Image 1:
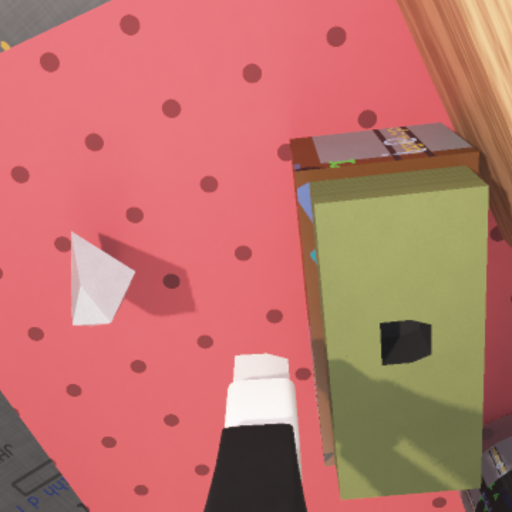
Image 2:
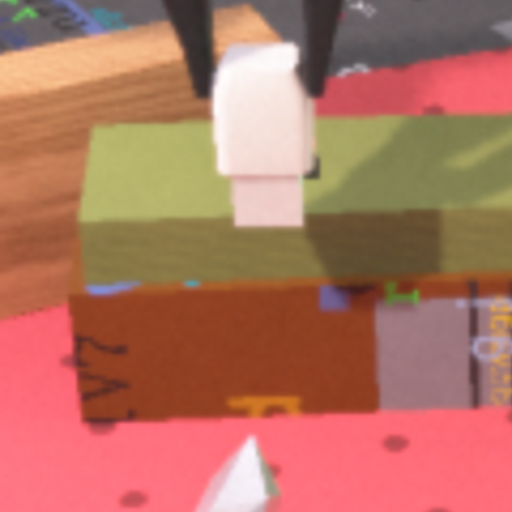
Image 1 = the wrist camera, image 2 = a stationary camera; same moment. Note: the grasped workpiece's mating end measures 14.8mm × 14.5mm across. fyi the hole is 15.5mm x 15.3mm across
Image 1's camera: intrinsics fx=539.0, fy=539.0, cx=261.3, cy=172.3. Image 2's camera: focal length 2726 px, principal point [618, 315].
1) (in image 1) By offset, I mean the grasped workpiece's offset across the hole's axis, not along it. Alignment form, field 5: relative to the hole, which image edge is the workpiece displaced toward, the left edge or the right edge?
Left edge
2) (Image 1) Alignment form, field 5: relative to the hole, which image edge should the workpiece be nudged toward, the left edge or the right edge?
Right edge
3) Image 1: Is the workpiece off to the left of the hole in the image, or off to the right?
It's off to the left.
